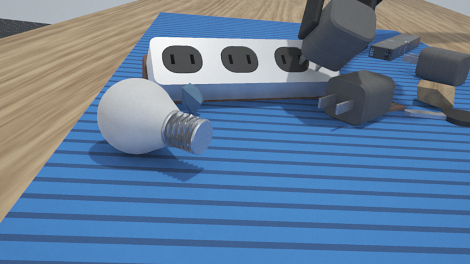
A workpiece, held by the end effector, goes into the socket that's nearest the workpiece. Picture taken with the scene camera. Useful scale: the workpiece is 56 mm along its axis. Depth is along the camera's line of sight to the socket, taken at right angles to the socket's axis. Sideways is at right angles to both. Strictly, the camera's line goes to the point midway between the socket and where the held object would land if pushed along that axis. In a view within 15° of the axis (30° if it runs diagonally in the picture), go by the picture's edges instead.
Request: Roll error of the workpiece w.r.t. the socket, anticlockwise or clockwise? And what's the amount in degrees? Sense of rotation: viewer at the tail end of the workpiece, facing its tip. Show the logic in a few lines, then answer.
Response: Across its tip, its midline runs from (299, 60) to (317, 68)
Matched to the socket, that would run from (299, 64) to (316, 64)
So it's rolled about 24° clockwise
Answer: Clockwise, 24 degrees

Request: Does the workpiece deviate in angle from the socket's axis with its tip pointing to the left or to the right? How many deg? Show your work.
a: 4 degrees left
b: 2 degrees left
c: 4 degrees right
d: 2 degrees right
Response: Tip at (308, 64)
50 mm back along its center line: (349, 21)
If it were straight, that would be at (344, 19)
The difference has a component of 5.7 px to the right
At about 1.68 px/mm, that's 5.7 / 1.68 = 3.4 mm
Its tail end leans asin(3.4 / 50) = 4° that way, so its tip points to the left
Answer: a

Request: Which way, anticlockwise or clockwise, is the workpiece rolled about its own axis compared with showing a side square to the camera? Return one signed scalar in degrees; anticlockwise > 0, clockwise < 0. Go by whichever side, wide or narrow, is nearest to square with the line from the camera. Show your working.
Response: Across its tip, its midline runs from (299, 60) to (317, 68)
Square to the camera, that would run from (300, 57) to (315, 71)
So it's rolled about 26° anticlockwise
Answer: 26

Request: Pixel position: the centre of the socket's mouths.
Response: (291, 59)

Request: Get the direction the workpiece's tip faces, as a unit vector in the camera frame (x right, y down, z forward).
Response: [-0.36, 0.37, 0.86]

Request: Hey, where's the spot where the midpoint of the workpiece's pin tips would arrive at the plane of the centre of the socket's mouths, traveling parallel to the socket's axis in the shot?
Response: (307, 65)
